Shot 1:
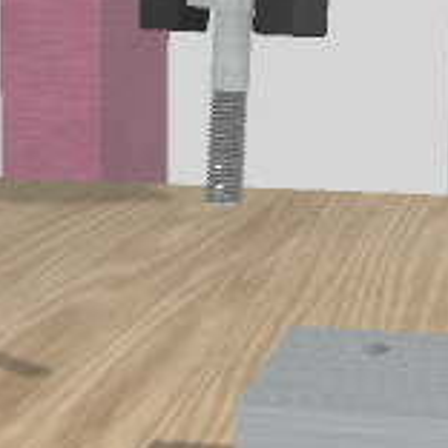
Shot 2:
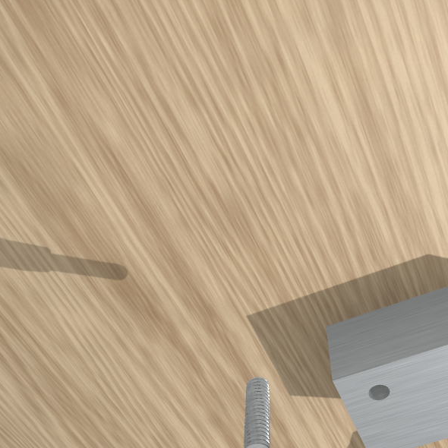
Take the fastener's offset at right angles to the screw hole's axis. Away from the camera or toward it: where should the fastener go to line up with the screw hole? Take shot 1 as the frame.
Toward it

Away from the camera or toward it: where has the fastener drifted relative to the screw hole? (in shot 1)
Away from it

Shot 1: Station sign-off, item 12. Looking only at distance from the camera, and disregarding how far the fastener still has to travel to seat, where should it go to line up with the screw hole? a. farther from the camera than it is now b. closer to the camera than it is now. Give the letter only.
b

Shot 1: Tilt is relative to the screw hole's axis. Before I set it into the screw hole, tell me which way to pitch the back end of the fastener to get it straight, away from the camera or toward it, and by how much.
Away from the camera by 2°

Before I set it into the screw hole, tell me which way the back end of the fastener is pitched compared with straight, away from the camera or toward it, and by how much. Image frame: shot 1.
Toward the camera by 2°

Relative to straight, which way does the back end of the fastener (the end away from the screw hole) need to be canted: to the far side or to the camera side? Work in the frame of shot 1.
Far side

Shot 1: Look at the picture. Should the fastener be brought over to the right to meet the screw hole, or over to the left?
right

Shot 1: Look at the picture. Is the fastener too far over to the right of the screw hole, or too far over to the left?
left

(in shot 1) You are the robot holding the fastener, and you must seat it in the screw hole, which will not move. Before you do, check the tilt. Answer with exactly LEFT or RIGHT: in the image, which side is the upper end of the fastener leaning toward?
RIGHT
